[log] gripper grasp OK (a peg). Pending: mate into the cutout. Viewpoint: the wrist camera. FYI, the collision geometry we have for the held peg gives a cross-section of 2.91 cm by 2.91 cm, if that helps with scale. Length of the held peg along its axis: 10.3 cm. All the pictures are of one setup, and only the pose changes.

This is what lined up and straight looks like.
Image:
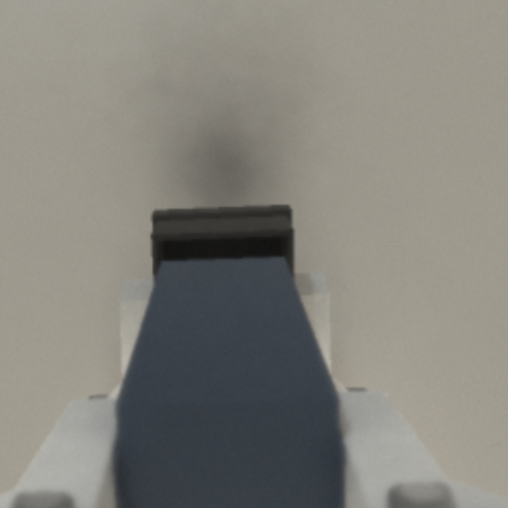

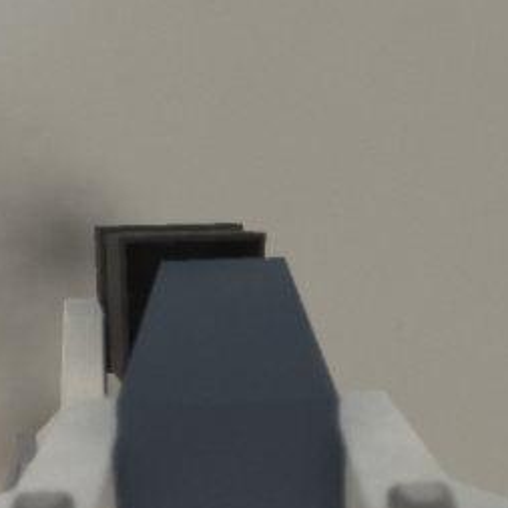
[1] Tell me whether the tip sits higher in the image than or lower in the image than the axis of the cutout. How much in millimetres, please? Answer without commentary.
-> 1.9 mm lower

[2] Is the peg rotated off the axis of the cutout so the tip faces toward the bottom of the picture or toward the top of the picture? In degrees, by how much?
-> 7 degrees up

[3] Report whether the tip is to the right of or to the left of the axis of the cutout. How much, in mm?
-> 6.2 mm right
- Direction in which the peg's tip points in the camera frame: [0.04, -0.35, 0.93]

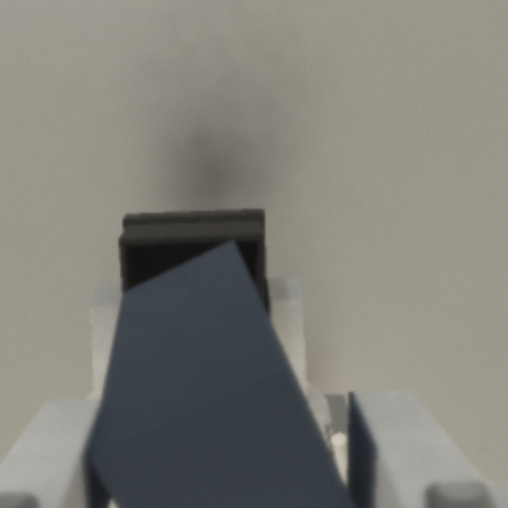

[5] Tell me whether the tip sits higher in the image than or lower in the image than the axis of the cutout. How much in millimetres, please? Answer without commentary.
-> 0.0 mm

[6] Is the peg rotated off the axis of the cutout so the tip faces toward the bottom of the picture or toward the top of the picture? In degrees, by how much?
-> 0 degrees

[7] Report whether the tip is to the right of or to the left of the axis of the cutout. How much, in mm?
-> 2.7 mm right
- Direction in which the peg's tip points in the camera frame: [-0.02, -0.35, 0.94]

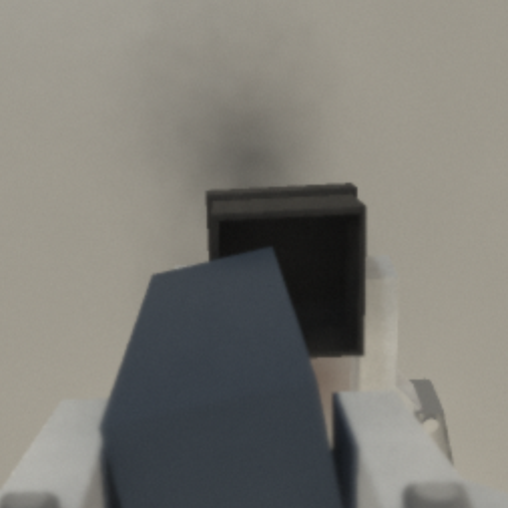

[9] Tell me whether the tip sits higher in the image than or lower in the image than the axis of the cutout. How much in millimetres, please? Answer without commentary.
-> 7.5 mm lower

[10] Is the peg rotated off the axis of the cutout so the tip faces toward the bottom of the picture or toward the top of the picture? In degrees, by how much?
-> 0 degrees

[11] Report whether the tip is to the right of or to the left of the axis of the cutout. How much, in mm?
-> 15.4 mm left
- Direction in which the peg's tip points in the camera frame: [0.04, -0.35, 0.93]

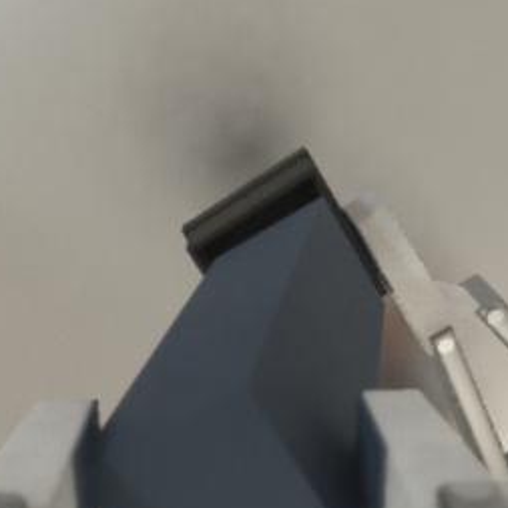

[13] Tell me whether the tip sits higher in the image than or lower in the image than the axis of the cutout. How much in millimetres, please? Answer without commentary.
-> 0.2 mm lower

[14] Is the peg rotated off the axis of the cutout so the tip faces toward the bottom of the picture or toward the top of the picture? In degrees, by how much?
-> 7 degrees up

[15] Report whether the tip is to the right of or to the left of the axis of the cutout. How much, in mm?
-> 2.0 mm right
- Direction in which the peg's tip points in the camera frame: [0.23, -0.45, 0.86]

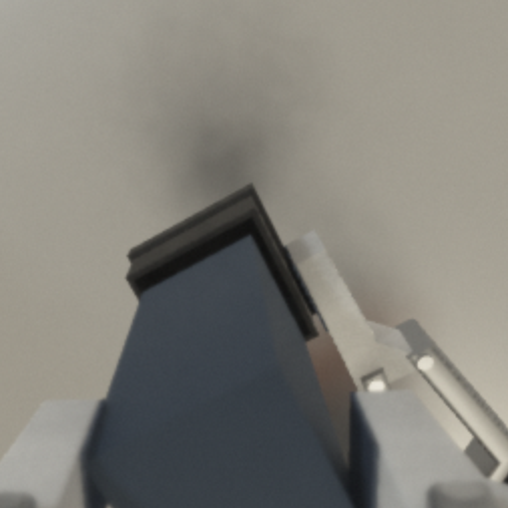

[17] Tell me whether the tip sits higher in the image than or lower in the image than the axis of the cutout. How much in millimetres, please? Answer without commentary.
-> 0.0 mm

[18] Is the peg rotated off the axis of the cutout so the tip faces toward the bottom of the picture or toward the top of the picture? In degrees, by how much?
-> 0 degrees

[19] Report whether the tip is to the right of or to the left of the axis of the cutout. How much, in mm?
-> 0.2 mm right
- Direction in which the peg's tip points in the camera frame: [0.04, -0.36, 0.93]

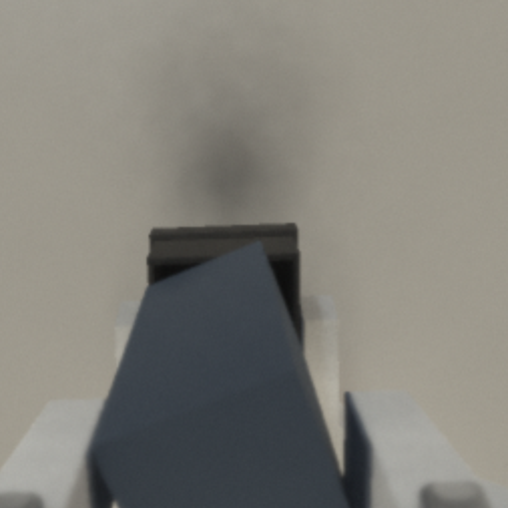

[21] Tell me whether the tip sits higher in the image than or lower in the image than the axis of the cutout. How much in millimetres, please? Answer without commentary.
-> 2.9 mm higher

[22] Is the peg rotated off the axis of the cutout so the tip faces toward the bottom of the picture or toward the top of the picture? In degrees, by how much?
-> 0 degrees

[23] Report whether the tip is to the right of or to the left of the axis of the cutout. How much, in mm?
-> 0.1 mm right
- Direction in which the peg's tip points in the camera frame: [0.04, -0.35, 0.93]

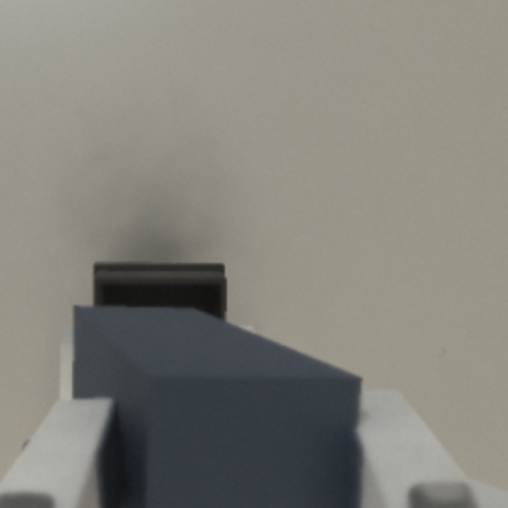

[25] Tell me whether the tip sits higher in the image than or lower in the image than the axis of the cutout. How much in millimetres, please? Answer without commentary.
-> 0.5 mm lower

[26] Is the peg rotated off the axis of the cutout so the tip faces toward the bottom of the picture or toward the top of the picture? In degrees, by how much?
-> 2 degrees down

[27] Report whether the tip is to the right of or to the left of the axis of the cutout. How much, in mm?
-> 7.2 mm left
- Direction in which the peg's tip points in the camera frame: [-0.21, -0.22, 0.95]
